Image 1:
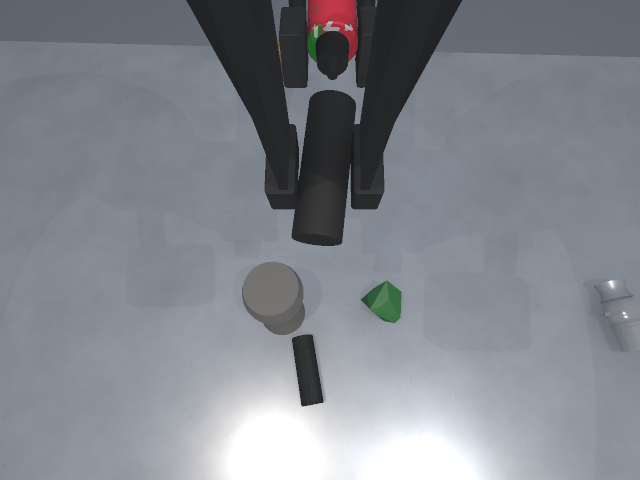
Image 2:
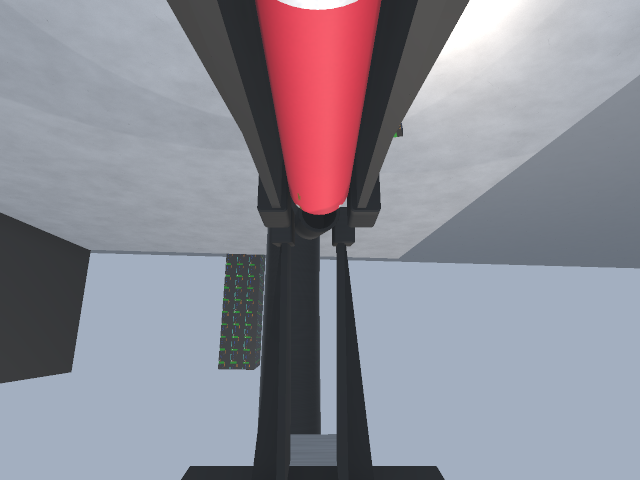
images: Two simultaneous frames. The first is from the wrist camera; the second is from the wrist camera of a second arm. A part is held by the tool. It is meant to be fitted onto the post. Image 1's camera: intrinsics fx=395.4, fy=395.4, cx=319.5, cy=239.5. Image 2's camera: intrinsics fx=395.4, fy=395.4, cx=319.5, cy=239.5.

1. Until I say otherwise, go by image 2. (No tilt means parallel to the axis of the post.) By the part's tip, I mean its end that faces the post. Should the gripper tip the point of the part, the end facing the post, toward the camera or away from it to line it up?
Away from it

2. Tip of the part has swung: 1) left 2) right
2

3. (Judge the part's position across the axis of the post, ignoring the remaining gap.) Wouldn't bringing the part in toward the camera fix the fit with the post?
Yes

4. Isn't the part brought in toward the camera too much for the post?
No

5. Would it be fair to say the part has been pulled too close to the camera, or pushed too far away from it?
pushed
